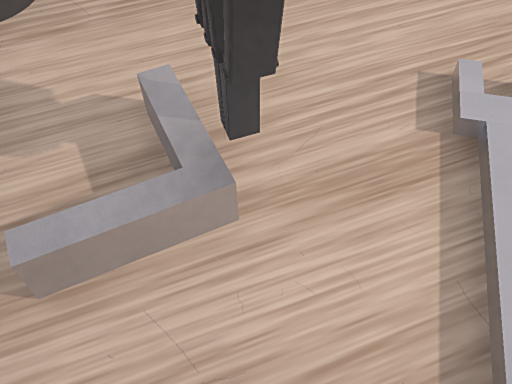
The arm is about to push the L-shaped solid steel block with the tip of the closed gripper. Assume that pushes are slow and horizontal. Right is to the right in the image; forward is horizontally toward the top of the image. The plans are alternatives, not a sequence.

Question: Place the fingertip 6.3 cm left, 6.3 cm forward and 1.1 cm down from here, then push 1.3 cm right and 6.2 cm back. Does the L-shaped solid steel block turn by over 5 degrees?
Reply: No

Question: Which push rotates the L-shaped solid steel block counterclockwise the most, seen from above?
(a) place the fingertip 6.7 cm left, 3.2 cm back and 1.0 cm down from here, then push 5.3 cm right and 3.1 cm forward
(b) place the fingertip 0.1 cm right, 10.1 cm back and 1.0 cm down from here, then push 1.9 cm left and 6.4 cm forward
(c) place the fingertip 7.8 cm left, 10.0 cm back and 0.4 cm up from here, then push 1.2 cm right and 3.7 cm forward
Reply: (b)
